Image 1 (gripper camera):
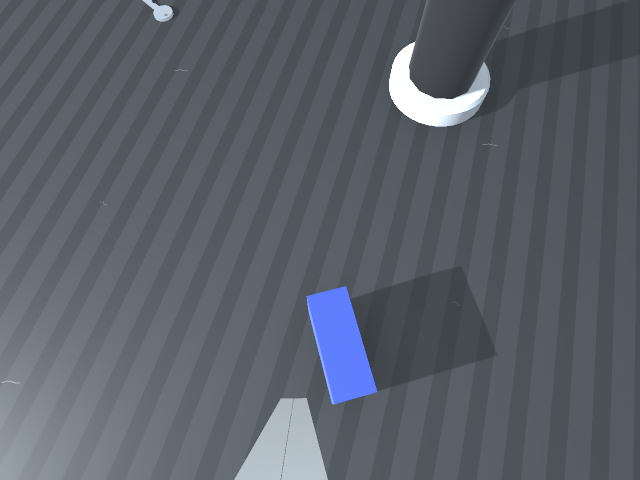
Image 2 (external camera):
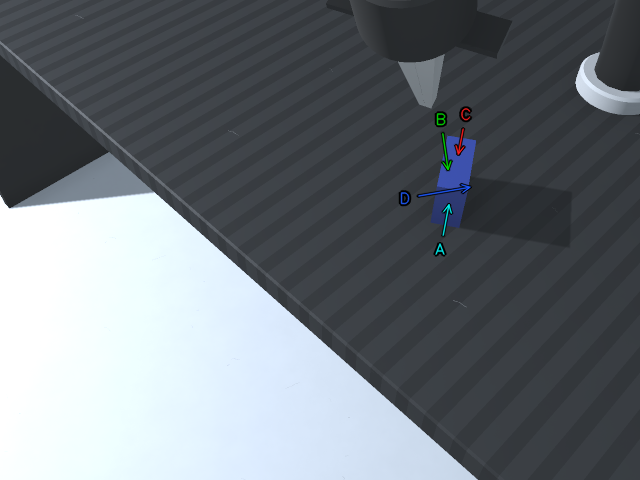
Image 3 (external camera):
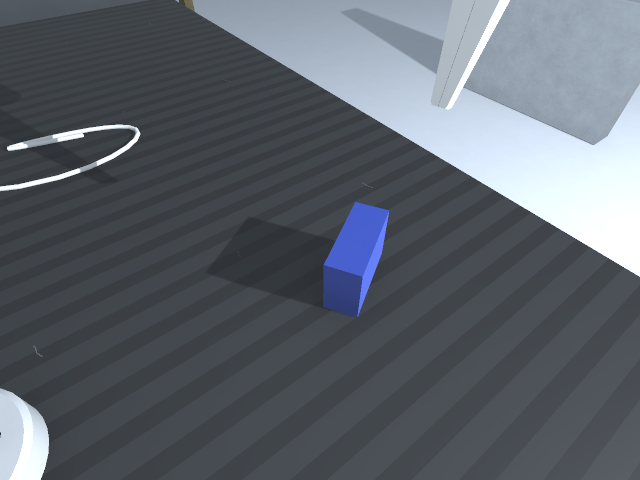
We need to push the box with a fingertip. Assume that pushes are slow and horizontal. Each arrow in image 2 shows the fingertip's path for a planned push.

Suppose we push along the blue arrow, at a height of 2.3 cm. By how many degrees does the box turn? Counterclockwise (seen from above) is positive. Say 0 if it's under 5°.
48

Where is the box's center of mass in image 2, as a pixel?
[453, 181]
